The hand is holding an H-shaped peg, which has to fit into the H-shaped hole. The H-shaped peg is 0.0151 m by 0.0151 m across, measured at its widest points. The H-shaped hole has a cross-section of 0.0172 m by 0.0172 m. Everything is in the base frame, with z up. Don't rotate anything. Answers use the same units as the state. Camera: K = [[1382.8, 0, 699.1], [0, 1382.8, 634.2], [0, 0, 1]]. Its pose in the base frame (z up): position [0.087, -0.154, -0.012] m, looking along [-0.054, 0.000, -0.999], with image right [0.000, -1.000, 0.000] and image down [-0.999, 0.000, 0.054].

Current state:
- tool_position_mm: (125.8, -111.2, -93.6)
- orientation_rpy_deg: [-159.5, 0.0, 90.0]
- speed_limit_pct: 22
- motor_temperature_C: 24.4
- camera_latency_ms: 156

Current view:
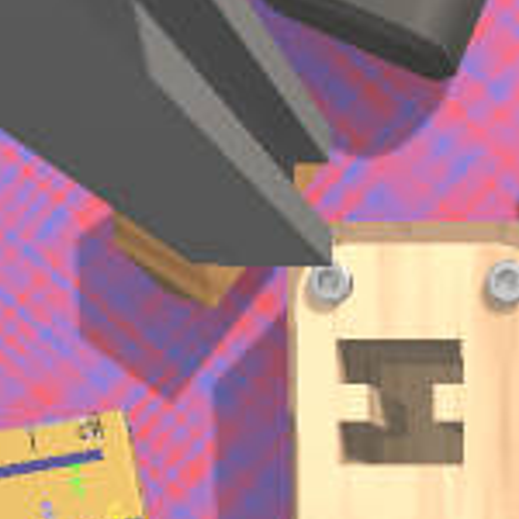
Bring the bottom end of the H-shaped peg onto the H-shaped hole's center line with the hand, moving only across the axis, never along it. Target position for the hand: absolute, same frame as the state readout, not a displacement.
(107.3, -118.5, -93.6)
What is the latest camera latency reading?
156 ms
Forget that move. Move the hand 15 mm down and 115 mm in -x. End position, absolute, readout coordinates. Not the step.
(10.8, -111.2, -108.6)
